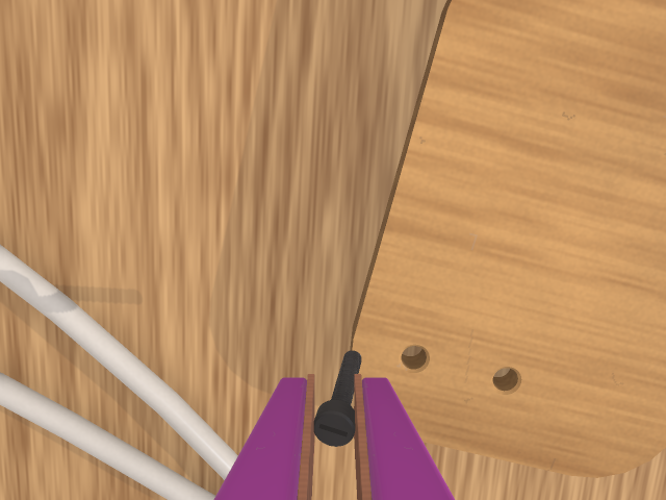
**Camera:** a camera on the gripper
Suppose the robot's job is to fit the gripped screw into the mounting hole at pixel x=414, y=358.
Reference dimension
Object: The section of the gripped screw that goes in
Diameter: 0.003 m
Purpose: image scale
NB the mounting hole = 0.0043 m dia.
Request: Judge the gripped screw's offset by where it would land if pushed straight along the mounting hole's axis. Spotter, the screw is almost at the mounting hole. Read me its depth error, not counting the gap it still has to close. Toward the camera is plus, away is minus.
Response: +4.6 mm
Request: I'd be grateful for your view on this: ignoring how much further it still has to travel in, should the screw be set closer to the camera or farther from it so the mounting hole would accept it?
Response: farther
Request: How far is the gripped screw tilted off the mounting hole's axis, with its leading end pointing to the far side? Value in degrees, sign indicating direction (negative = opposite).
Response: -4
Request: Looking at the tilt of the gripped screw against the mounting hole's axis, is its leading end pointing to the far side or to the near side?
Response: Near side
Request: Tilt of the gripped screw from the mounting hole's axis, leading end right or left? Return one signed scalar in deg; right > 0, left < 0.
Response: 10
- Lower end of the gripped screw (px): (352, 358)
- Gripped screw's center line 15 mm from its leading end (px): (338, 412)
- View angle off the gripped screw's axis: 31°
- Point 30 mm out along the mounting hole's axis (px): (441, 462)
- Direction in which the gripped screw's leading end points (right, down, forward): [0.16, -0.35, 0.92]
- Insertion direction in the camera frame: [0.00, -0.27, 0.96]
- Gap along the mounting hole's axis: 5.6 mm
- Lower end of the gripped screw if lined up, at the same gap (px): (418, 374)
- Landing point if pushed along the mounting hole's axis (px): (352, 343)
